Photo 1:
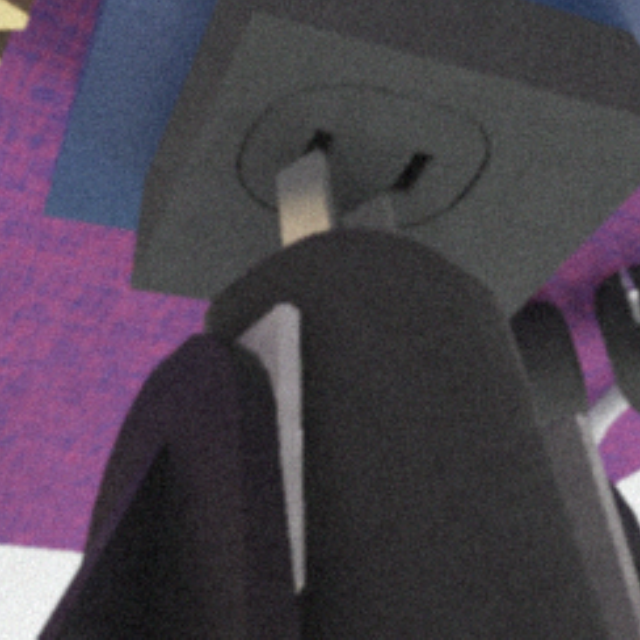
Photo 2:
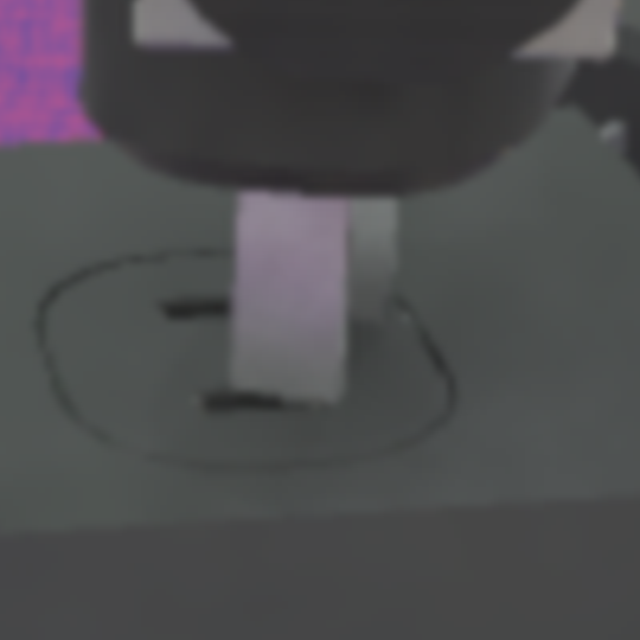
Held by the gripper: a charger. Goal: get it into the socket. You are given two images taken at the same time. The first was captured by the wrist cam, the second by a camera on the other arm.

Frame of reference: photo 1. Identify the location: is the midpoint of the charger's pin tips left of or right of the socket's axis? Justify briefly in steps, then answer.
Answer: Tip at (334, 184), socket at (364, 163)
Gap along the axis ≈ 0.6 mm
Pushed straight in, it lands at (333, 181)
Its miss has a component of 32.6 px left
Scale that way ≈ 8.23 px/mm
Offset = 32.6 / 8.23 = 4.0 mm
Final answer: Left

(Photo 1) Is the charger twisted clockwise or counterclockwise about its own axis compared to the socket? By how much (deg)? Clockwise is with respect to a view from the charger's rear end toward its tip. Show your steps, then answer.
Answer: Across its tip, its midline runs from (314, 196) to (354, 172)
Matched to the socket, that would run from (324, 200) to (344, 168)
So it's rolled about 27° clockwise
Final answer: 27 degrees clockwise

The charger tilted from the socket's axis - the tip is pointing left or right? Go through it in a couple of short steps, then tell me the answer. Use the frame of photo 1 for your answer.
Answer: Tip at (334, 184)
30 mm back along its center line: (379, 447)
If it were straight, that would be at (363, 446)
The difference has a component of 15.8 px right
At about 10.93 px/mm, that's 15.8 / 10.93 = 1.4 mm
Its rear end leans asin(1.4 / 30) = 3° that way, so its tip points left
Final answer: Left

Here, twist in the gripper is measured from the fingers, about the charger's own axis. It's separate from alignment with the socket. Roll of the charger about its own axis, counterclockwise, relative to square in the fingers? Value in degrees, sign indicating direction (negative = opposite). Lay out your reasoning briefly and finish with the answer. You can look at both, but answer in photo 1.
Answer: Across its tip, its midline runs from (314, 196) to (354, 172)
Square in the fingers, that would run from (318, 199) to (349, 169)
So it's rolled about 13° clockwise
Final answer: -13

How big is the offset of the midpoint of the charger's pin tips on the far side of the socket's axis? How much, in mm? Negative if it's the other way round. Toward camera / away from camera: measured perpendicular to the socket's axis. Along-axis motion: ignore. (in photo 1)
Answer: 2.5

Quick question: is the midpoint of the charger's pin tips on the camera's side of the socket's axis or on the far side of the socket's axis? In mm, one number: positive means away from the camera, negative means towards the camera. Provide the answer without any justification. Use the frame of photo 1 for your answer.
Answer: 2.5

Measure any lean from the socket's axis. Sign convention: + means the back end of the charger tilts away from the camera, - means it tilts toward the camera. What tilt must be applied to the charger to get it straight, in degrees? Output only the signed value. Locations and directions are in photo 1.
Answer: -2

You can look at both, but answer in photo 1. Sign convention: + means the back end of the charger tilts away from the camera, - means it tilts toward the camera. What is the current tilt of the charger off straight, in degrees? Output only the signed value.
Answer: +2
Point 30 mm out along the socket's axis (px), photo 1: (404, 422)
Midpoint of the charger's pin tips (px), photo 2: (311, 355)
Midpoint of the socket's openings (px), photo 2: (237, 350)
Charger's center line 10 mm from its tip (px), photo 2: (320, 203)
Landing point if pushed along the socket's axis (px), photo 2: (310, 363)

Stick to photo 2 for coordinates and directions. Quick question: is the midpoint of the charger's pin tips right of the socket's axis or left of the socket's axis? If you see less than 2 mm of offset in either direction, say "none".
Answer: Right
